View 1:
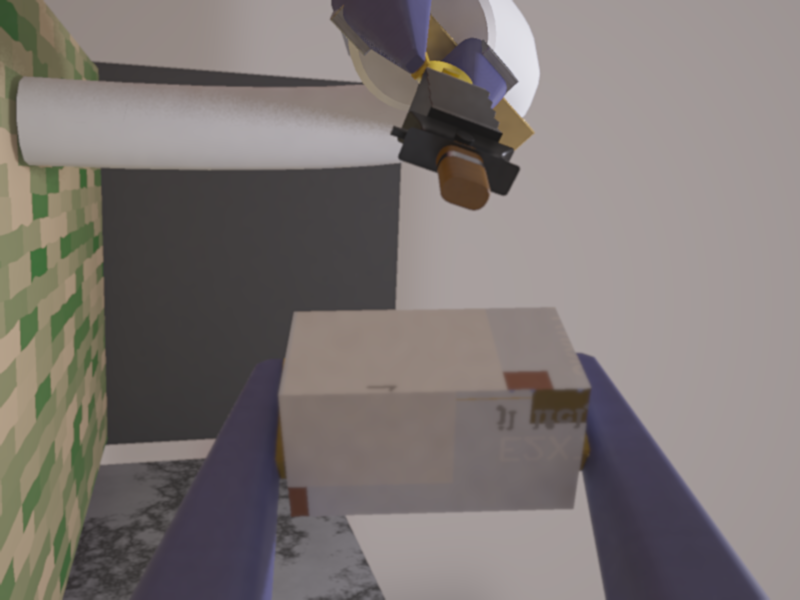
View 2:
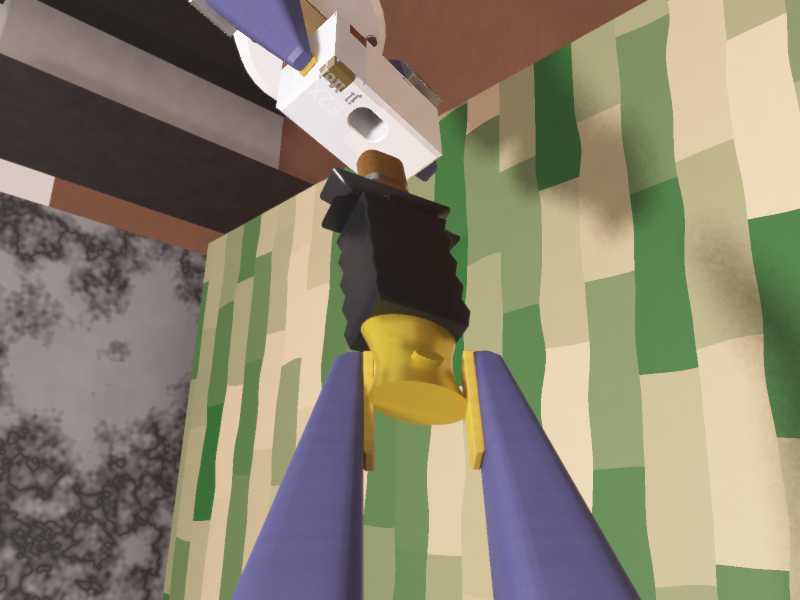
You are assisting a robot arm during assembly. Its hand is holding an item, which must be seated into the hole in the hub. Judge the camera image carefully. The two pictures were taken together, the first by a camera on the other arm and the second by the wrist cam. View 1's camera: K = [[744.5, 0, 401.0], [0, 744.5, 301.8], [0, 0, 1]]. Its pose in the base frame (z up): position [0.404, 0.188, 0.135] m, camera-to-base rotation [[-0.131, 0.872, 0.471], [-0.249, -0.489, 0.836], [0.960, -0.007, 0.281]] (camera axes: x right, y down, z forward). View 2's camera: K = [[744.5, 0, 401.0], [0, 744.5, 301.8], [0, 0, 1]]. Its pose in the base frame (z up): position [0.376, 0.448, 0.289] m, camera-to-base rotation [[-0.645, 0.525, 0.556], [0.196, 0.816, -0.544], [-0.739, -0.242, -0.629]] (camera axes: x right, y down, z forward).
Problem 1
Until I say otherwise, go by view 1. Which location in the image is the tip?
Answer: (465, 194)
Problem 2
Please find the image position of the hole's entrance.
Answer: (431, 345)
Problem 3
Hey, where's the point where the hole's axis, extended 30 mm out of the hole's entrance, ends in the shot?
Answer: (421, 270)
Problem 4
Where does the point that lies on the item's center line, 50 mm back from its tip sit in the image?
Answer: (448, 107)
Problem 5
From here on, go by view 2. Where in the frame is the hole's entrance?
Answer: (367, 125)
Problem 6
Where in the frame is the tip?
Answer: (379, 165)
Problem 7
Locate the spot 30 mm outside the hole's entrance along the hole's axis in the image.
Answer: (367, 194)
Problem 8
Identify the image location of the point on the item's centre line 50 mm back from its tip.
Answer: (405, 314)
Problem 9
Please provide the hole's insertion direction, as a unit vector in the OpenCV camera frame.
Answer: [-0.03, -0.74, 0.67]
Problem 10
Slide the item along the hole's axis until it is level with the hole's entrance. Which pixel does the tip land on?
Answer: (378, 72)
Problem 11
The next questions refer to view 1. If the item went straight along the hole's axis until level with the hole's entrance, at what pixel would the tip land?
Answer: (491, 276)
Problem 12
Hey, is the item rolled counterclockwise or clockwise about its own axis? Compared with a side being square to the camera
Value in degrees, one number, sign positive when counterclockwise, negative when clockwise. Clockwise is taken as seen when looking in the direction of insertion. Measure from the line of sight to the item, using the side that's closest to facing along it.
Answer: 33
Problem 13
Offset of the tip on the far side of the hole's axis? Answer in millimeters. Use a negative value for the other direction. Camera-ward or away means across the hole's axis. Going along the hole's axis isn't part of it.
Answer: -10.9
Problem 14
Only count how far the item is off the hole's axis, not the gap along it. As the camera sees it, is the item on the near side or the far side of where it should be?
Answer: the near side
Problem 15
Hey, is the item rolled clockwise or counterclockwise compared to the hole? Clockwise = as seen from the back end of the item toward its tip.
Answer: counterclockwise
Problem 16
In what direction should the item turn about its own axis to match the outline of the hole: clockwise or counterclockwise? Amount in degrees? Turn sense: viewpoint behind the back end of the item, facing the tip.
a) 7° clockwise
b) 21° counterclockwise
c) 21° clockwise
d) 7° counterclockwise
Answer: c
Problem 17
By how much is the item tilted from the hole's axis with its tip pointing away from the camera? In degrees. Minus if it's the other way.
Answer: 7
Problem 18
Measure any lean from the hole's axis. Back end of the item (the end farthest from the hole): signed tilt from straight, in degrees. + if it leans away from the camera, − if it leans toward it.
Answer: -7°
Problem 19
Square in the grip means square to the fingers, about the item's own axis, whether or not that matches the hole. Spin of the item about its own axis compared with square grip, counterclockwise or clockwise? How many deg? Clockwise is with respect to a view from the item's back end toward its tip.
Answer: clockwise, 25°
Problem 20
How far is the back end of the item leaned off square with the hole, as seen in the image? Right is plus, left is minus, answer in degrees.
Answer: 2°
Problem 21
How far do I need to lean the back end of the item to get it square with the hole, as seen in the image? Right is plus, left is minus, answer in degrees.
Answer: -2°
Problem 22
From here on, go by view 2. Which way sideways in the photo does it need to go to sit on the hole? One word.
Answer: left
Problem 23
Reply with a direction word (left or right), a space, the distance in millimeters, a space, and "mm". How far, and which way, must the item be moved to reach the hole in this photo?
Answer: left 3.0 mm
